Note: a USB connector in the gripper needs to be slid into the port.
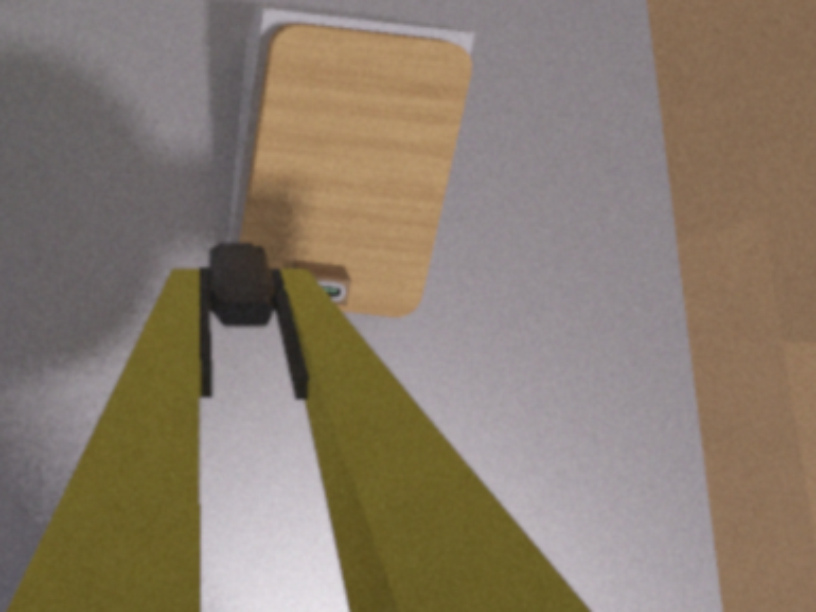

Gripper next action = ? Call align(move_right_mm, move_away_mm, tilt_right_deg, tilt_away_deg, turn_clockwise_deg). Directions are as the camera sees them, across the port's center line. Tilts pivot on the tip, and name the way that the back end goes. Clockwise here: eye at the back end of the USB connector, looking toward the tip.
align(16.8, 20.1, 0, 0, 6)
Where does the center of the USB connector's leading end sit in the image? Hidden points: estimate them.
(235, 247)
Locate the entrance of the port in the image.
(323, 290)
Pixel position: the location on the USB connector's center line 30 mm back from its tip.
(243, 307)
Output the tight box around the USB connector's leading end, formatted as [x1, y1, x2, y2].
[216, 241, 254, 252]
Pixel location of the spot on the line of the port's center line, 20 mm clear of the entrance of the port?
(338, 330)
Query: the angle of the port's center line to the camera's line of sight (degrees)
26 deg
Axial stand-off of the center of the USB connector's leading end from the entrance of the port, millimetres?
10.6 mm
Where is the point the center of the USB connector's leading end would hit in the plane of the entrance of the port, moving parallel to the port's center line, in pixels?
(233, 230)
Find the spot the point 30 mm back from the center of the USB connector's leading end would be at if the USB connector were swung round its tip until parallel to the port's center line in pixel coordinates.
(242, 308)
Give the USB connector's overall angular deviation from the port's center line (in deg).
0 deg
